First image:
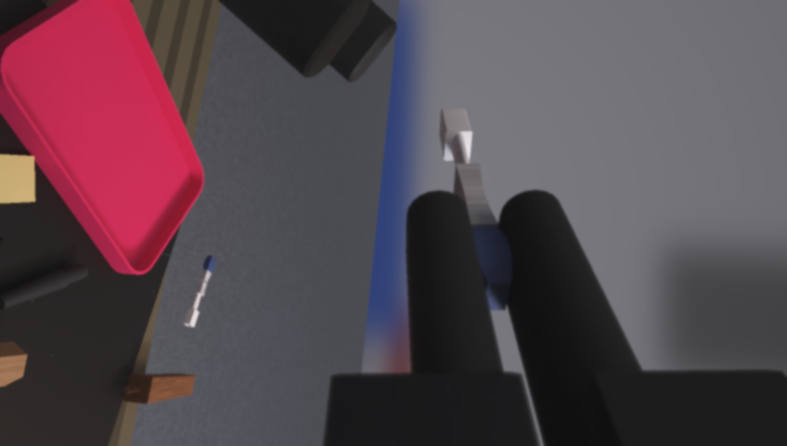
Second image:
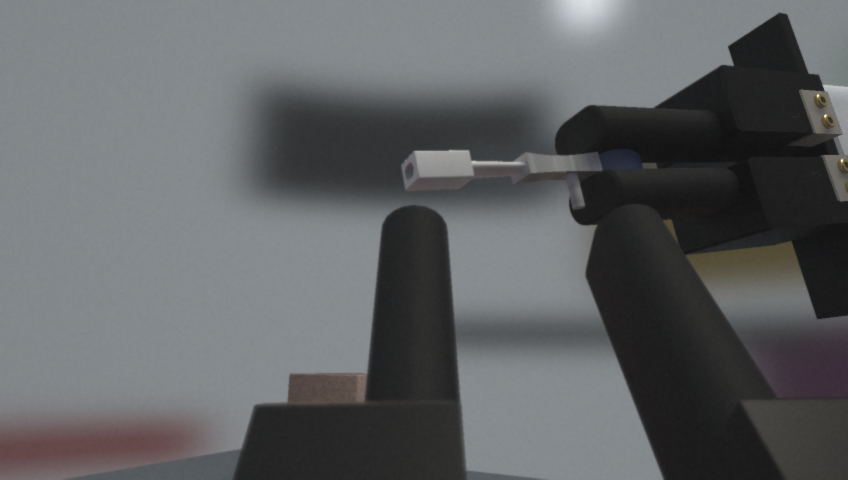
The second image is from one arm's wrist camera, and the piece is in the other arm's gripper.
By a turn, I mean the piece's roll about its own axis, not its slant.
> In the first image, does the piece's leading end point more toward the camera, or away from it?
away
